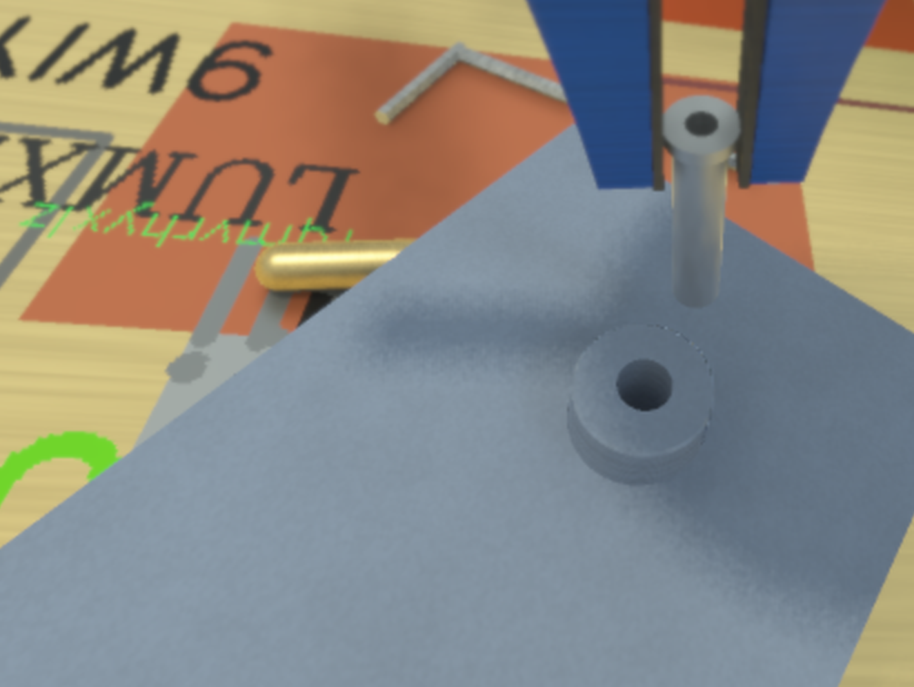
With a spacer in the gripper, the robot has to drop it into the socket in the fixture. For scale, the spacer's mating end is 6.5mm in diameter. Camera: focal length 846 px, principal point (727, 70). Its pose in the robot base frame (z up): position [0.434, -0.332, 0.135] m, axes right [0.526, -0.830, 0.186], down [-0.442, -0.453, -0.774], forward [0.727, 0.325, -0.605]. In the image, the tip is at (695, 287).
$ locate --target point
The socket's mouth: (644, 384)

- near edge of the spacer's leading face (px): (691, 307)
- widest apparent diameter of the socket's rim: 57 px
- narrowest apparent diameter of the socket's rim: 51 px
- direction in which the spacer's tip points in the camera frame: [-0.04, 0.72, 0.69]
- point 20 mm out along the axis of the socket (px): (667, 286)
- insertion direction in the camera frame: [-0.19, 0.77, 0.61]
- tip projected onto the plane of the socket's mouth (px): (692, 302)
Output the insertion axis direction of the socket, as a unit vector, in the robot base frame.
[0.00, 0.00, -1.00]
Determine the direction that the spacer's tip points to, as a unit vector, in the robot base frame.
[0.16, -0.06, -0.98]
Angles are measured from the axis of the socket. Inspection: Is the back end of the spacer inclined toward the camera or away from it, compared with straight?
The back end is inclined 7° toward the camera.
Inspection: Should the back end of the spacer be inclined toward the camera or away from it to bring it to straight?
The back end should be inclined 7° away from the camera.
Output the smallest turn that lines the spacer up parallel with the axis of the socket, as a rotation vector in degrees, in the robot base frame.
[4, 9, 0]
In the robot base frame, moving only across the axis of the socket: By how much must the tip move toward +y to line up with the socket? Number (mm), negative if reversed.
-2
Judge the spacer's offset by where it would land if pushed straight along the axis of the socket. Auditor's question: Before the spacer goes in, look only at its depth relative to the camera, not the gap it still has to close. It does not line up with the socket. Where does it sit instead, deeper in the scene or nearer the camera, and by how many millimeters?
Deeper in the scene, 14 mm
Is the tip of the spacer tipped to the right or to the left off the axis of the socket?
right
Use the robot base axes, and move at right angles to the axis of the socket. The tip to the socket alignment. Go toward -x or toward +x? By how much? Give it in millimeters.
-x, 14 mm
